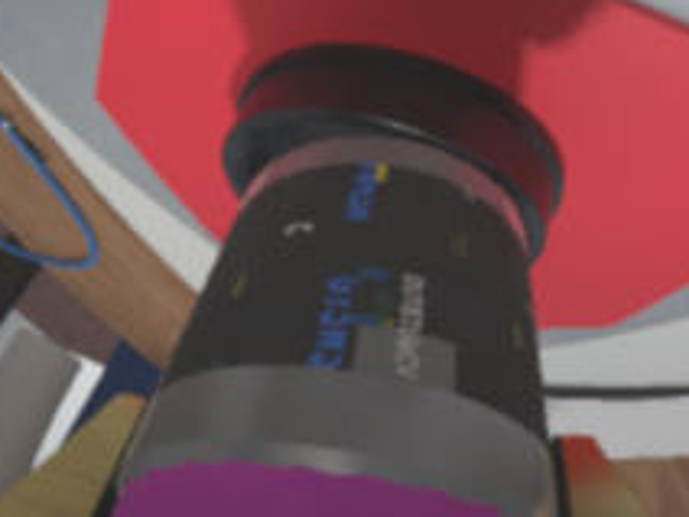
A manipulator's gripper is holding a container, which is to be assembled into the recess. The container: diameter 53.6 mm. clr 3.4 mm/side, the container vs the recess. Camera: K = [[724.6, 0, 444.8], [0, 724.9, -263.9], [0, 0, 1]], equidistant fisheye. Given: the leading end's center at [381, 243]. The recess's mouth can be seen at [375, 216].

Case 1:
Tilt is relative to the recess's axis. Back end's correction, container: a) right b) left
b

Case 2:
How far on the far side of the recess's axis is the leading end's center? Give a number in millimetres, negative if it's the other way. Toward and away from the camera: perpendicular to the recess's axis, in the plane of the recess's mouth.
-11.1

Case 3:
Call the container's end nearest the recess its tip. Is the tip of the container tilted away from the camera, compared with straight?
Yes

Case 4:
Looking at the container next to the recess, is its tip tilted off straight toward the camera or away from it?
Its tip is tilted off away from the camera.

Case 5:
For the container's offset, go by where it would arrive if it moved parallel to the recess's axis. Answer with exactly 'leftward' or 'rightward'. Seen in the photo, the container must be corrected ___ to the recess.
leftward
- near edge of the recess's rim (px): [400, 143]
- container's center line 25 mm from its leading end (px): [366, 336]
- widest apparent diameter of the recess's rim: 289 px
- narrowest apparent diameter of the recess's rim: 132 px
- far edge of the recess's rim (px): [358, 269]
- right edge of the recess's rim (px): [514, 256]
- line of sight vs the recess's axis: 62 deg
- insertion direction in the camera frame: [0.22, -0.35, 0.91]
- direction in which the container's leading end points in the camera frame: [0.02, -0.02, 1.00]
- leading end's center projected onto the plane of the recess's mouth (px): [397, 197]
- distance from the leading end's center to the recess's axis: 11.4 mm
